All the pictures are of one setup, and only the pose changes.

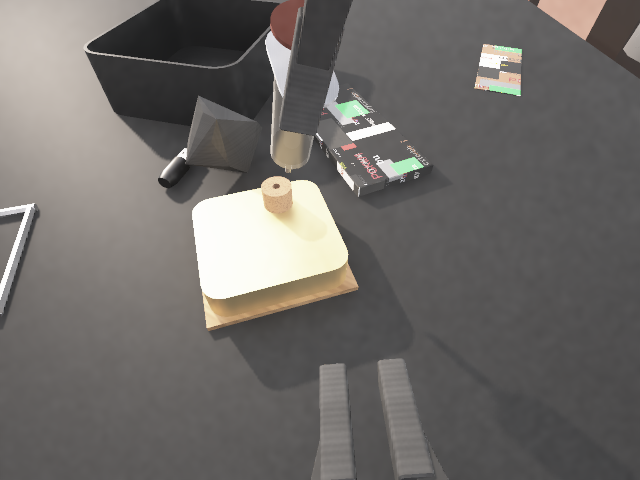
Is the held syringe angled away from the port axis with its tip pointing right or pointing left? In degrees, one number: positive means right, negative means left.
-6
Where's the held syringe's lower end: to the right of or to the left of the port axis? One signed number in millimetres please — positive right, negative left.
7
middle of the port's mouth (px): [276, 186]

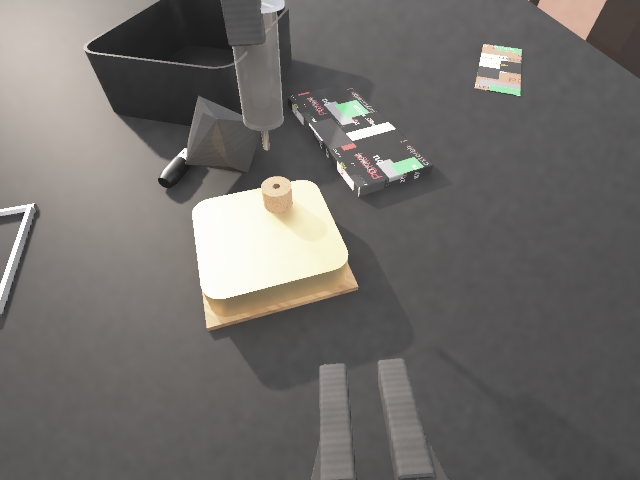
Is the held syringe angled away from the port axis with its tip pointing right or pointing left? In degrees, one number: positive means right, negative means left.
-1
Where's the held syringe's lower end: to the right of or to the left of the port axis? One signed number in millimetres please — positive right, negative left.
-3
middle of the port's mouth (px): [276, 186]

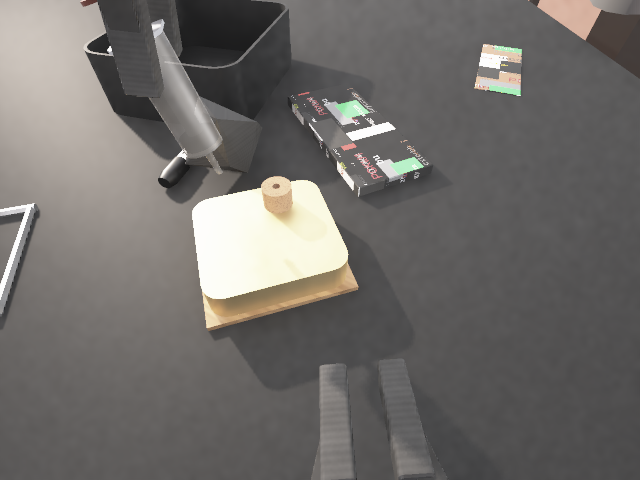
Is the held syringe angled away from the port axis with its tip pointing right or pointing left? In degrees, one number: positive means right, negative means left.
15
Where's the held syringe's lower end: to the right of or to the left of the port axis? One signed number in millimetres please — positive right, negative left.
-28
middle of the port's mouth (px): [276, 186]

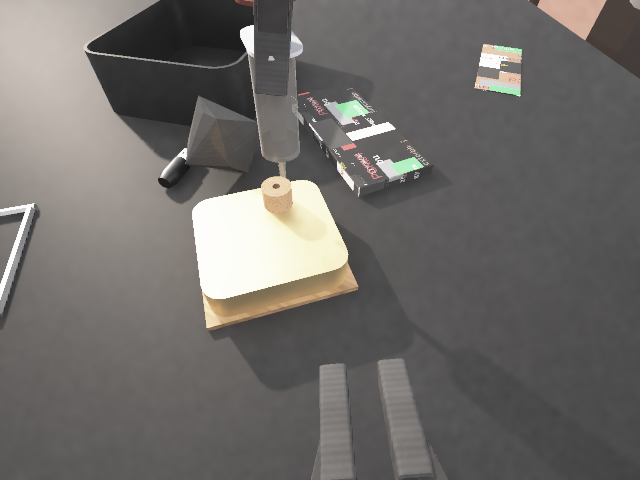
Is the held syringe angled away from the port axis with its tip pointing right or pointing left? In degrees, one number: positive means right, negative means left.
0
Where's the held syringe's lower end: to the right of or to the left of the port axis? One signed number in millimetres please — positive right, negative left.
4
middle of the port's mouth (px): [276, 186]

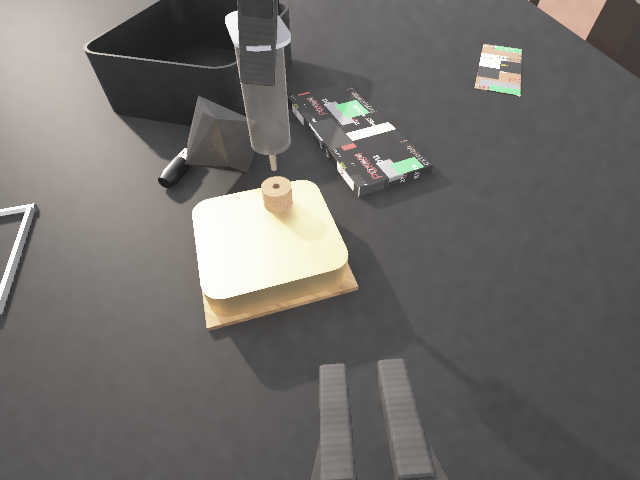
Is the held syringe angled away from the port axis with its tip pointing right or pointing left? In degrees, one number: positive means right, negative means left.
0
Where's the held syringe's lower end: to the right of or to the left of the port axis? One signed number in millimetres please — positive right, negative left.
0
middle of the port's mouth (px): [276, 186]

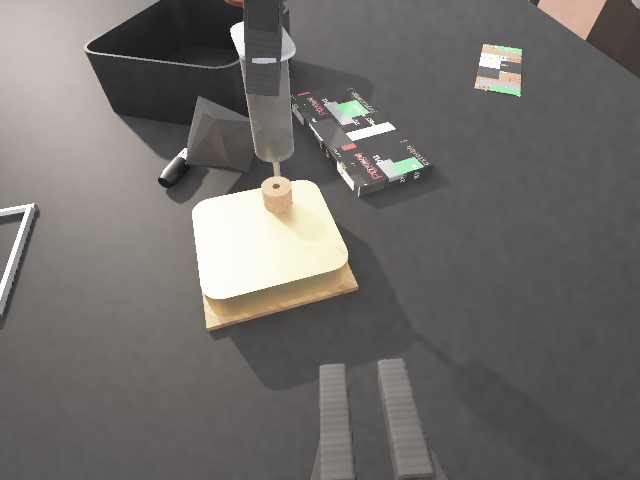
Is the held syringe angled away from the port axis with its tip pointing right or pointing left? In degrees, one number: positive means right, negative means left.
0
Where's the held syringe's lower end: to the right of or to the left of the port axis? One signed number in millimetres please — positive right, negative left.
1
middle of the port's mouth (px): [276, 186]

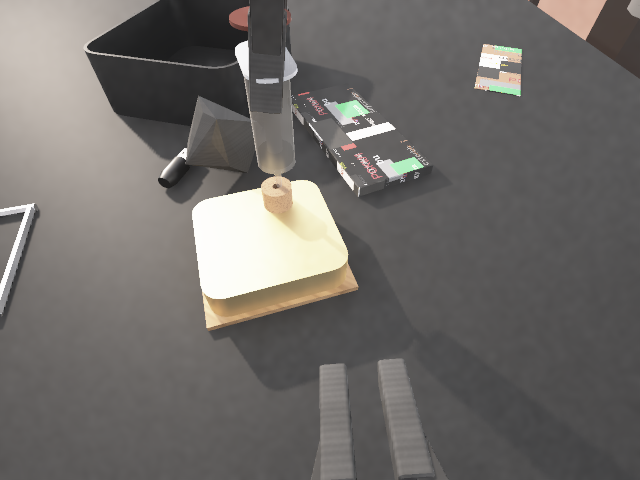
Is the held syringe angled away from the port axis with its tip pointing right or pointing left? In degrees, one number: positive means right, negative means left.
0
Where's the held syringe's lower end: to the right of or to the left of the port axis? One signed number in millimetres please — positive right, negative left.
2
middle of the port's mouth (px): [276, 186]

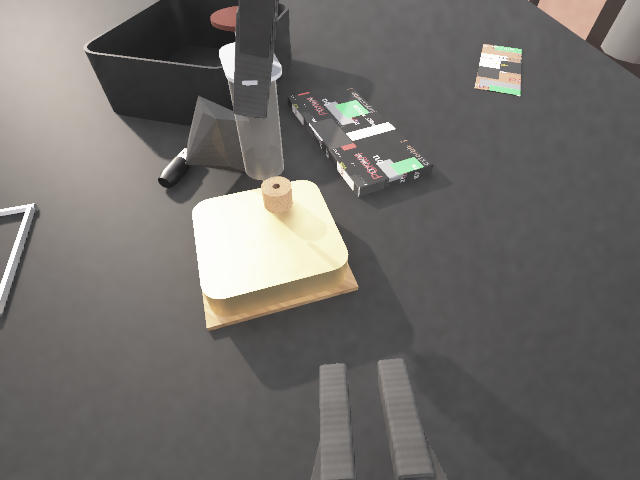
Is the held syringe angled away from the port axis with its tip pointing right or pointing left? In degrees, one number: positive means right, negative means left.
0
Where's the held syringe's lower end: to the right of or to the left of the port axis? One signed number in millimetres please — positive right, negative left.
-5
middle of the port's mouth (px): [276, 186]
